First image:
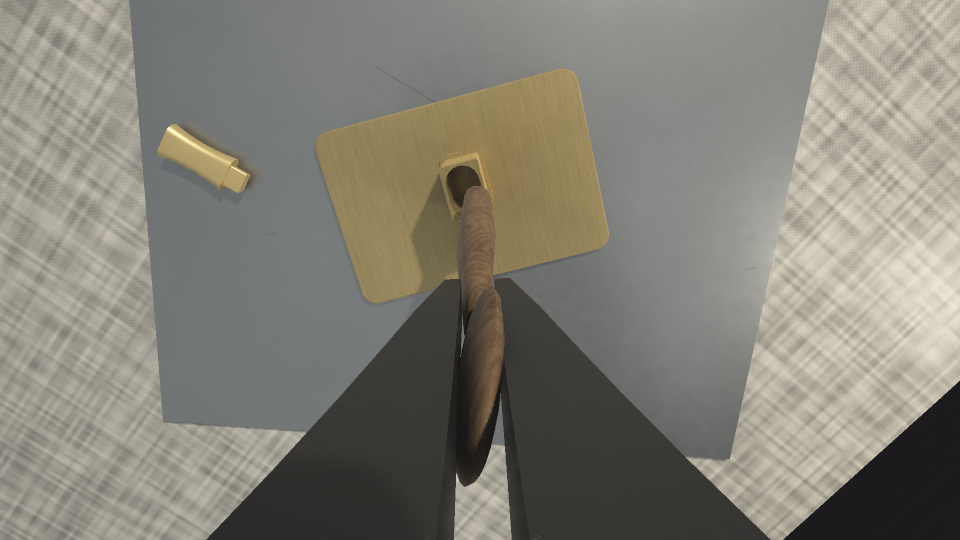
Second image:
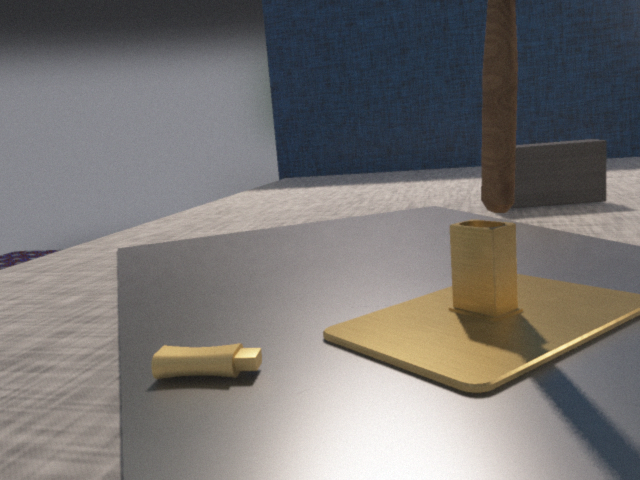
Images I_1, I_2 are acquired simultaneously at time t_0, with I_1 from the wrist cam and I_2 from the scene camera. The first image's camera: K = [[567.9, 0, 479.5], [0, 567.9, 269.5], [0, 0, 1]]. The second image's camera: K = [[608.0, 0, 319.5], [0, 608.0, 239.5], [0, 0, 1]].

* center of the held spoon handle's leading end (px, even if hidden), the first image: (475, 205)
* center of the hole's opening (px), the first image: (464, 191)
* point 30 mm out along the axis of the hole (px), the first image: (462, 202)
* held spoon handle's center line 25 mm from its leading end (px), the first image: (475, 220)
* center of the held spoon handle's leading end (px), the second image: (497, 210)
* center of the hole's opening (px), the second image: (482, 223)
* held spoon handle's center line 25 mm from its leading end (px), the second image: (498, 149)
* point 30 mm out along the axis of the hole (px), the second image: (479, 151)
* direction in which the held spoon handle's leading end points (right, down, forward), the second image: [0.05, 0.97, 0.23]
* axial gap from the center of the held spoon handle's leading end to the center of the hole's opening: 5.4 mm
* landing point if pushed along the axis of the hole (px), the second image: (497, 223)
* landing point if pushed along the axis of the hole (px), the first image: (475, 203)
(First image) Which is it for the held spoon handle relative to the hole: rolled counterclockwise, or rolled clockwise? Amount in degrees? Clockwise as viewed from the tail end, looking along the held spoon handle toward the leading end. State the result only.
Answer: 26° clockwise
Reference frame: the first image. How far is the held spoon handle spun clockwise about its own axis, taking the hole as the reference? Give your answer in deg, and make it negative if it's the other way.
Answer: 26
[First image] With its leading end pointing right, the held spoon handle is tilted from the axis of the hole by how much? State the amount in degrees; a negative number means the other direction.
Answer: -1
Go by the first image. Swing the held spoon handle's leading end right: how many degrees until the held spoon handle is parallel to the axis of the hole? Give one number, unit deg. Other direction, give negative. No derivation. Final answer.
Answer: 1
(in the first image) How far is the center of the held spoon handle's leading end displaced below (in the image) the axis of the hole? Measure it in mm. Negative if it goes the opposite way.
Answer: 4.7
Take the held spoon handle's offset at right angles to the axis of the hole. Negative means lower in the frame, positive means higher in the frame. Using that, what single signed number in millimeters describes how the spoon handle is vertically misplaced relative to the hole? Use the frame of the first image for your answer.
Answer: -4.7 mm
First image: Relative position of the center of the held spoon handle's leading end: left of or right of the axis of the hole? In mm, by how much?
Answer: 4.2 mm right
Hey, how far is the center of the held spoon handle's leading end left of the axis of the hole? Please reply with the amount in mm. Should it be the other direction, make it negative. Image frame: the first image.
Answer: -4.2
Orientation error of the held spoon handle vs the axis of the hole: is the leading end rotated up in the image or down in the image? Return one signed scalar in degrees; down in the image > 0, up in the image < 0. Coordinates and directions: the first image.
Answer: -3
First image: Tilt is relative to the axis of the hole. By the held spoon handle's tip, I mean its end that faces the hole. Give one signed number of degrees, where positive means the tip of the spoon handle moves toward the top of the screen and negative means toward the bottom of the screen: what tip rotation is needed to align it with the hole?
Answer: -3
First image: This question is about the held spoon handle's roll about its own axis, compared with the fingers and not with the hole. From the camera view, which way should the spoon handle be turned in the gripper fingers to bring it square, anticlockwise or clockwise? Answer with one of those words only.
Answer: anticlockwise
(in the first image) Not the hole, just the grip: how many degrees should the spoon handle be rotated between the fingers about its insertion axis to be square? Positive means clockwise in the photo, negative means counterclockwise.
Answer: -13°
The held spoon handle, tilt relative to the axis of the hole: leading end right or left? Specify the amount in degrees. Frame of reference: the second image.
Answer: 3° left
